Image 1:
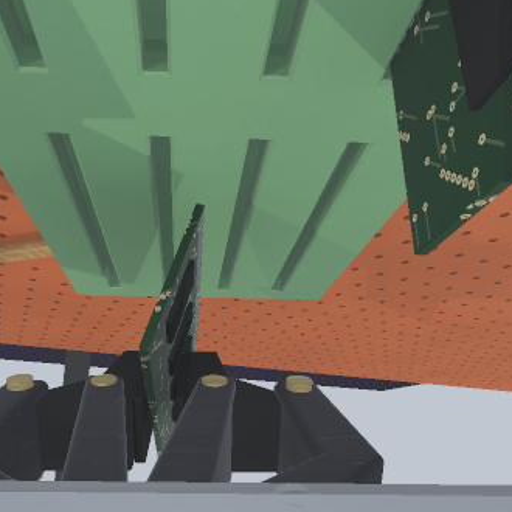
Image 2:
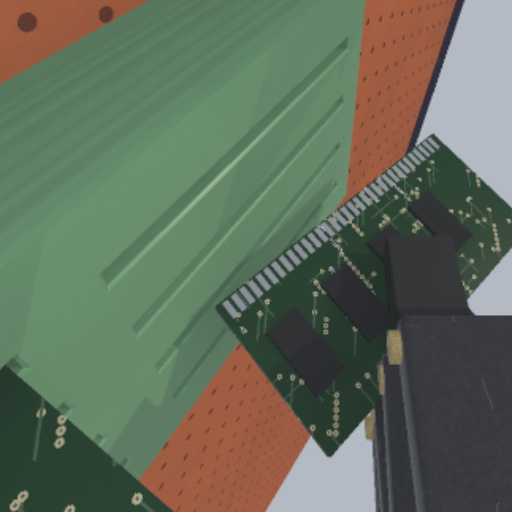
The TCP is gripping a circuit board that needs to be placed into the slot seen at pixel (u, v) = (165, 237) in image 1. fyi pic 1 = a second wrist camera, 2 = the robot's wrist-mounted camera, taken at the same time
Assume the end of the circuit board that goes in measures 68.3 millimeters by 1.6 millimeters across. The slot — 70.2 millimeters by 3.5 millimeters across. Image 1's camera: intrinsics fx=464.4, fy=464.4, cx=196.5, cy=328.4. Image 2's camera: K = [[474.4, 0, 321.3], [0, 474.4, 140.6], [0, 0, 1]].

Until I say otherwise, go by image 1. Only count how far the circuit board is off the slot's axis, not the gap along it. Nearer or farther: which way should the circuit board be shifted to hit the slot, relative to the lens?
Nearer

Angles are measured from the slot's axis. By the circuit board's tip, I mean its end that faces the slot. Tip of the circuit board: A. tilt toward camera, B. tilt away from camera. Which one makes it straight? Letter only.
A

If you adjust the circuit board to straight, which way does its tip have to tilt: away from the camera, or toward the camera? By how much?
Toward the camera, 15 degrees

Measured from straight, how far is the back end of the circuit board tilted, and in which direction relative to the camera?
15°, toward the camera

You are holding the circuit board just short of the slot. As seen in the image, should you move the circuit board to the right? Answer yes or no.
No

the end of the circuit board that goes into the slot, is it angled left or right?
right

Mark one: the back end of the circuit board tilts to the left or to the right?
left

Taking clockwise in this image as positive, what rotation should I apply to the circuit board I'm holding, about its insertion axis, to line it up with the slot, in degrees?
+3°

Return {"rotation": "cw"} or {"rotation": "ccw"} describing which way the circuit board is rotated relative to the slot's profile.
{"rotation": "ccw"}

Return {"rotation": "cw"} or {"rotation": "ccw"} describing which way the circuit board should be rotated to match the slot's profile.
{"rotation": "cw"}
